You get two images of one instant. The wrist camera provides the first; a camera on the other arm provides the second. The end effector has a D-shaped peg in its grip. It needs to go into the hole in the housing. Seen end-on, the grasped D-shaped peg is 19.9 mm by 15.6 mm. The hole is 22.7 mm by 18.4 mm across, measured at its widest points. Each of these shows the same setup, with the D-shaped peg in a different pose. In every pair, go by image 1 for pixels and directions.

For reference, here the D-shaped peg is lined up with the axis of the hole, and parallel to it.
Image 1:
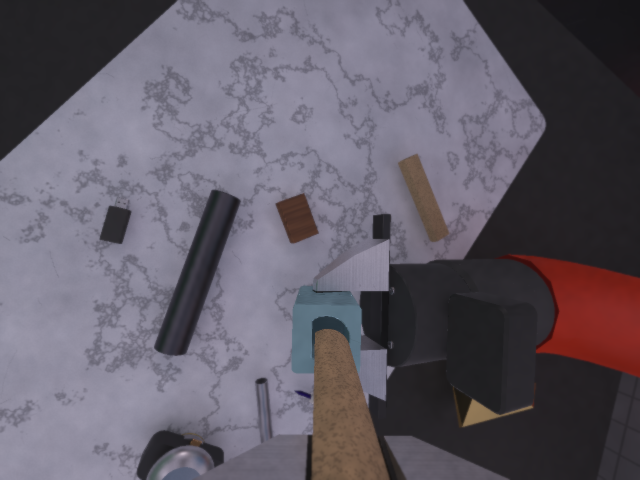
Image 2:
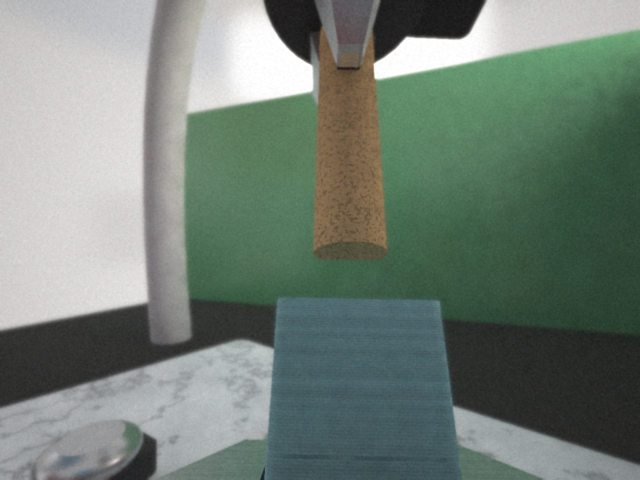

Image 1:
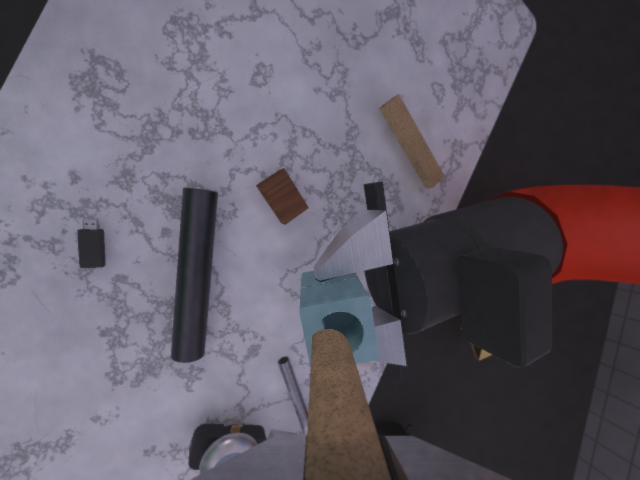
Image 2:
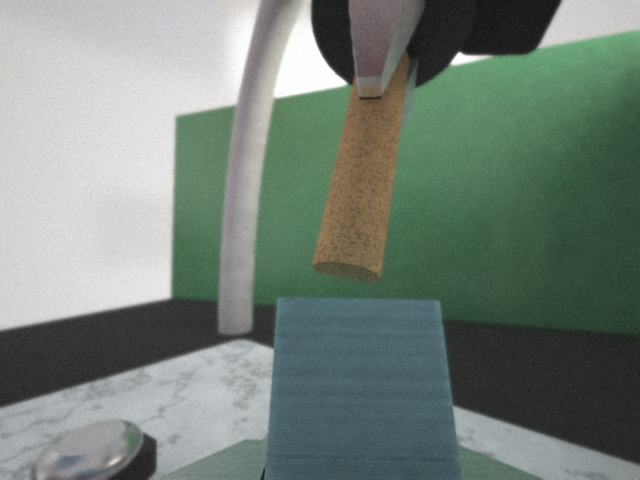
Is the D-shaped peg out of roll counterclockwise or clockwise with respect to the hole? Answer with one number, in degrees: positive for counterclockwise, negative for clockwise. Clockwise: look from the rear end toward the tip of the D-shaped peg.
0.0
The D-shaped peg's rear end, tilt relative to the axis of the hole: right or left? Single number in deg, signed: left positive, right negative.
+0.3
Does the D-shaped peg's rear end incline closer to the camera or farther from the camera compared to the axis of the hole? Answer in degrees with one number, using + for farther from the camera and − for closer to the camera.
-10.5
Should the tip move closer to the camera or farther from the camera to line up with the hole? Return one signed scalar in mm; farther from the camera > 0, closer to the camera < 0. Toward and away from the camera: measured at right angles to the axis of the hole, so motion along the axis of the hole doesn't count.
-0.7
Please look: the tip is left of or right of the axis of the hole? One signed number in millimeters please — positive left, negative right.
+6.6
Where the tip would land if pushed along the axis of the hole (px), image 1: (326, 338)
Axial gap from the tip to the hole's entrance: 11.1 mm

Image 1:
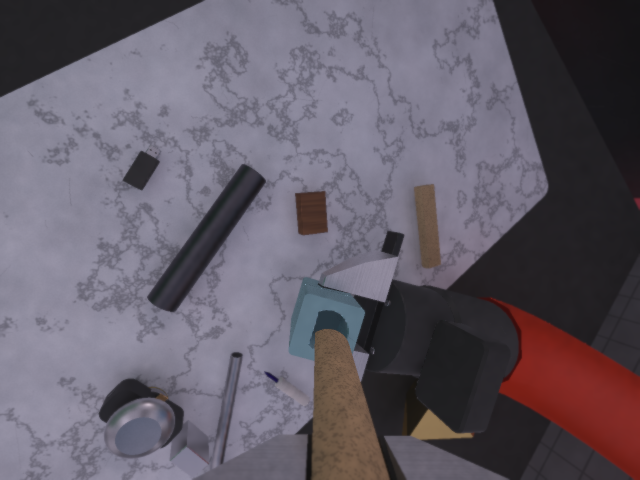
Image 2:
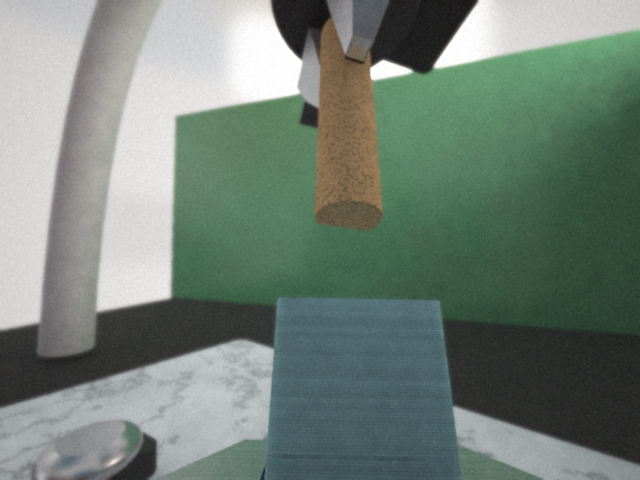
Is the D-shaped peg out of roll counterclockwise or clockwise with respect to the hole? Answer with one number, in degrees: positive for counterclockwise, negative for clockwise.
+15.5
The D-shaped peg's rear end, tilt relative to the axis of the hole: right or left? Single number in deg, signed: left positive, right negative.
+3.3
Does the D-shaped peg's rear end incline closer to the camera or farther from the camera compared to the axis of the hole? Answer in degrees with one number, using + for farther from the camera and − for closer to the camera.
-2.2
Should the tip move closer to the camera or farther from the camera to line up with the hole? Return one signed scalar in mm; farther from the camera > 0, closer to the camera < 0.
+1.3
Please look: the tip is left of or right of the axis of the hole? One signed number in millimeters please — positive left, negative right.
+2.1
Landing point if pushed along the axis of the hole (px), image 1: (322, 330)
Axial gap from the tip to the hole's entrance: 26.7 mm

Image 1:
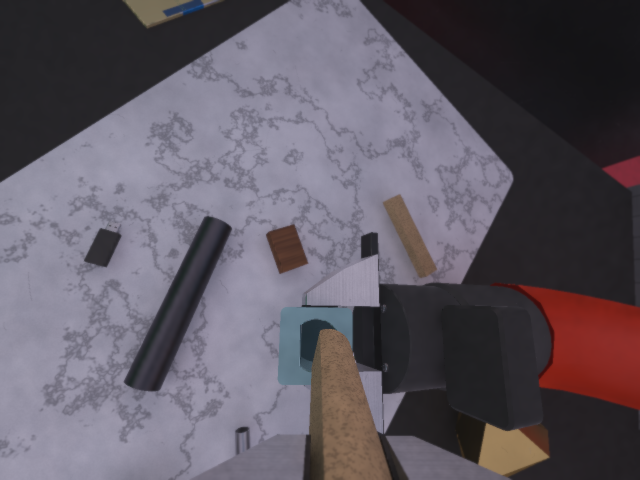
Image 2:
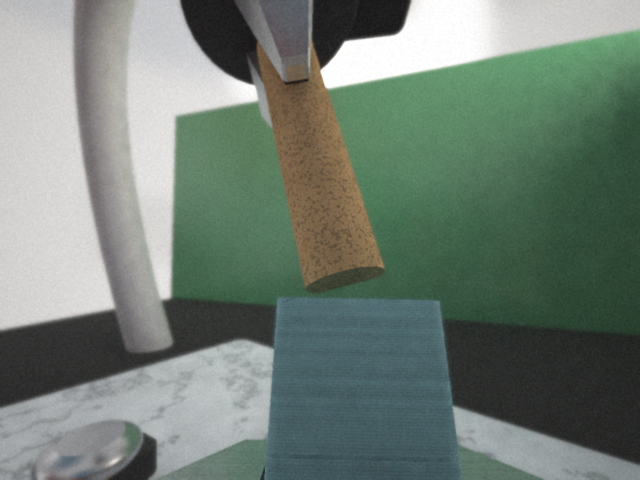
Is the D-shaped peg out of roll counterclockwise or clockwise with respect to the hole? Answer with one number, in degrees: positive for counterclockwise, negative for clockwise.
-11.5
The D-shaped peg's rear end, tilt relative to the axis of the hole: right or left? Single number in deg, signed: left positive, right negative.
+1.9
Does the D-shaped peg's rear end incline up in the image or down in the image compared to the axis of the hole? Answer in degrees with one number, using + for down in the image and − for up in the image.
+13.6
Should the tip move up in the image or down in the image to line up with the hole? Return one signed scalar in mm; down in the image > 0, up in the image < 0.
-1.9
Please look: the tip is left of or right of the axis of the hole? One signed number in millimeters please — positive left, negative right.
-5.3
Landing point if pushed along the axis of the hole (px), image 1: (327, 349)
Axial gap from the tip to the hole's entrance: 6.1 mm

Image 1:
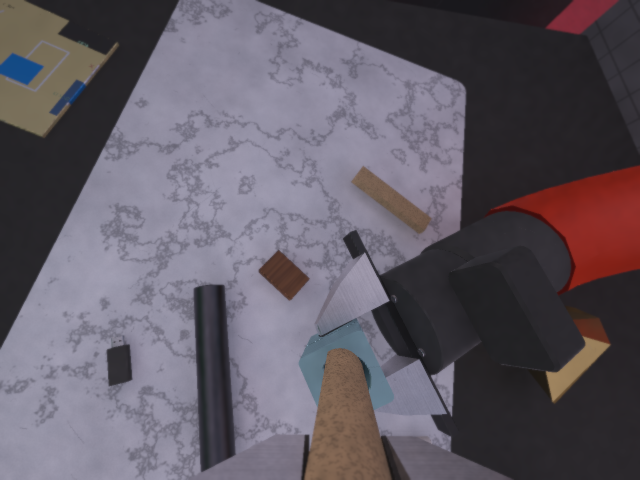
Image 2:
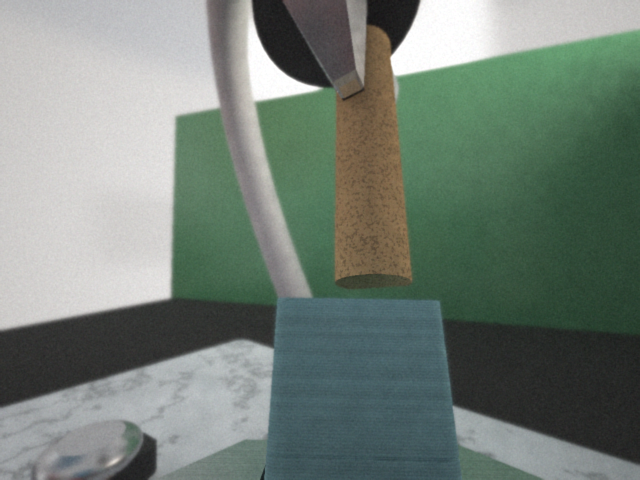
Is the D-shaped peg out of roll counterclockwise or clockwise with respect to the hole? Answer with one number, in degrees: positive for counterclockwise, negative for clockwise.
-27.1
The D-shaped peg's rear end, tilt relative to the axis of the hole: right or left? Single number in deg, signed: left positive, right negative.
+0.4
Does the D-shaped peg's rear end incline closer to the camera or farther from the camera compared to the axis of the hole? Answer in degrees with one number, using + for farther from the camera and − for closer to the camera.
-0.1
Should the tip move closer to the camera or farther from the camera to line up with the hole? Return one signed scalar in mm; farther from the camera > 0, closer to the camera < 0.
+5.4
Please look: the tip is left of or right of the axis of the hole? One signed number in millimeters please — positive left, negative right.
+2.2
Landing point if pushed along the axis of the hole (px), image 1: (340, 367)
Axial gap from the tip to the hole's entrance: 6.8 mm

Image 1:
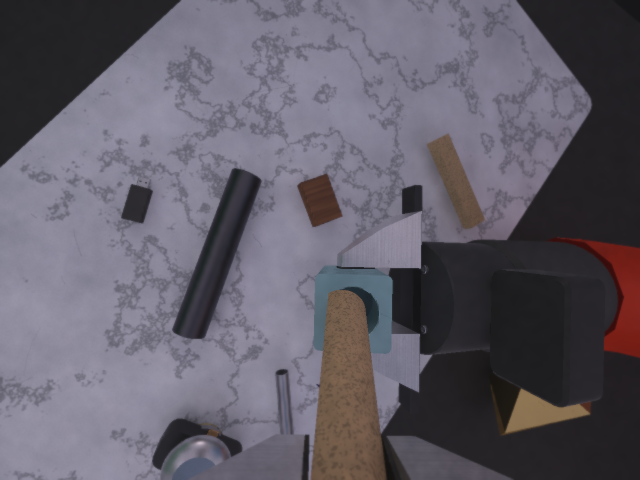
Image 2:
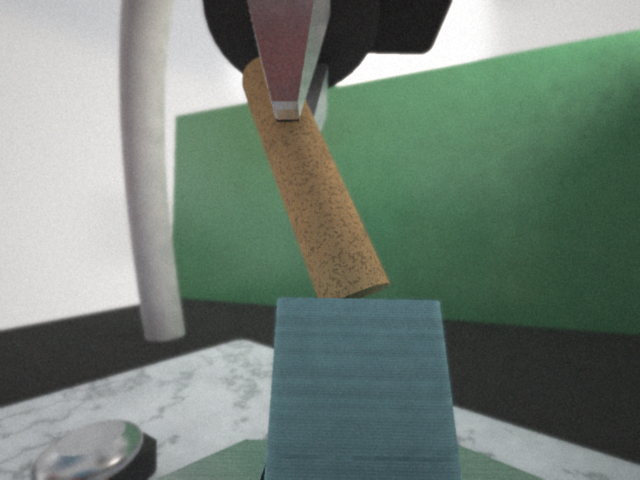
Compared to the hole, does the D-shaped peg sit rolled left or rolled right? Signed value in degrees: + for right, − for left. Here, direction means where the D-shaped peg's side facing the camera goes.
0.0
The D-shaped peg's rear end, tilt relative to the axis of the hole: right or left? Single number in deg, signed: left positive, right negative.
+0.8
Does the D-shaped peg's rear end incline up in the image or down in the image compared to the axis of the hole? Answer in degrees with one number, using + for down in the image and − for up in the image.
+21.2
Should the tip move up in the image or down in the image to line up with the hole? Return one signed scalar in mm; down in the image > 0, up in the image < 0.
+2.1
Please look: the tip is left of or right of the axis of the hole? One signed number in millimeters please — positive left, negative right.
+4.8
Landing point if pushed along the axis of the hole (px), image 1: (341, 308)
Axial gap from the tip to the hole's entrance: 3.9 mm
